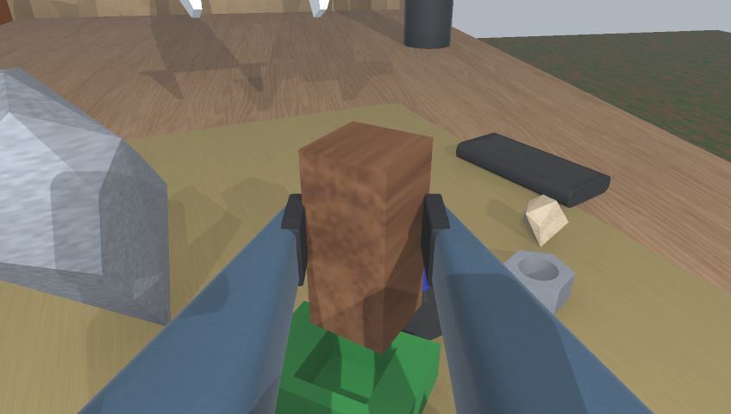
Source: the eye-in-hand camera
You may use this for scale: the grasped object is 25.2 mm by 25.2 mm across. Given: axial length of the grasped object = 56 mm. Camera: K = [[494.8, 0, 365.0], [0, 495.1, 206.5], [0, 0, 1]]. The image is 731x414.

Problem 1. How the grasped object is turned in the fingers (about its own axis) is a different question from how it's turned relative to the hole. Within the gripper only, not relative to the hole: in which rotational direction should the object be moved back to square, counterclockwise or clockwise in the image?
Counterclockwise
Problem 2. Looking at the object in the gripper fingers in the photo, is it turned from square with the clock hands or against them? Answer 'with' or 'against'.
with
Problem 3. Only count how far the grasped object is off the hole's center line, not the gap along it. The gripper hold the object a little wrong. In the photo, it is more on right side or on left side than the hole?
Right side
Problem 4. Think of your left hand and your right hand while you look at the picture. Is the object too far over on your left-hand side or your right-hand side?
It's too far over on the right-hand side.
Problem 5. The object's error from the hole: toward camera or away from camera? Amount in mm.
Away from camera, 2 mm.
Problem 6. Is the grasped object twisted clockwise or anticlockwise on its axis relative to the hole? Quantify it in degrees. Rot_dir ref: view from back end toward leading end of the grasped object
Clockwise, 6°
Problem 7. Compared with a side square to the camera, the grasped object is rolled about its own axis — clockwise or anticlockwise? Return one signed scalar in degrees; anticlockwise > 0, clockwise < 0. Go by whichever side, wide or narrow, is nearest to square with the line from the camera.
-31
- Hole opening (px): [347, 361]
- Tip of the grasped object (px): [367, 313]
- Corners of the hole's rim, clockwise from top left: [331, 325], [397, 347], [366, 404], [292, 376]
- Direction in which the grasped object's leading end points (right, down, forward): [0.00, 0.88, 0.48]
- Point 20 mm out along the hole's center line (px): [345, 314]
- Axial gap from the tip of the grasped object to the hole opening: 0.019 m
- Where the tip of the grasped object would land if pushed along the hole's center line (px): [367, 357]
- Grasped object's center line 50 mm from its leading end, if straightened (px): [367, 166]
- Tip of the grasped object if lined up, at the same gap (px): [345, 317]
